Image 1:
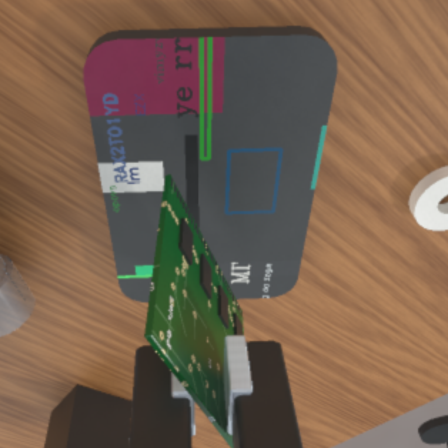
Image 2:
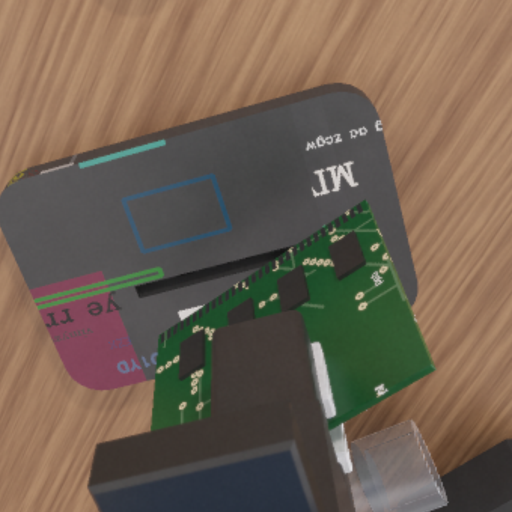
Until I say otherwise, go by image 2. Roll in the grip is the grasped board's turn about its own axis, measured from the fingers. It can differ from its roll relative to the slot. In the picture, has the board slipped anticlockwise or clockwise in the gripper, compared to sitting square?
anticlockwise
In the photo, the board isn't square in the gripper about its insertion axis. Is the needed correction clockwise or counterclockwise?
Clockwise
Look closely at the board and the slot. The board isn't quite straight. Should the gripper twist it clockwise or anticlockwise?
clockwise
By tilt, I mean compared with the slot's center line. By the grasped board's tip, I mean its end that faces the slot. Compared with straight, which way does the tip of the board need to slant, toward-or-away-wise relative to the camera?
Away from the camera
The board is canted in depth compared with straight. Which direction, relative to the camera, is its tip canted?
Toward the camera
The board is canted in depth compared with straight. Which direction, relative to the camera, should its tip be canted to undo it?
Away from the camera
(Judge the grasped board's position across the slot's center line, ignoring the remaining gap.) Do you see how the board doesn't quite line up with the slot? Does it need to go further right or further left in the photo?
It needs to go further left.
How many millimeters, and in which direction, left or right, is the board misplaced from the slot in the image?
1.1 mm, right
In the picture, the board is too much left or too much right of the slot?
Too much right
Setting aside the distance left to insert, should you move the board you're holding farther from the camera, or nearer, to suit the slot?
Farther
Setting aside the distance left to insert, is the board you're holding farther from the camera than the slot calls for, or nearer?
Nearer
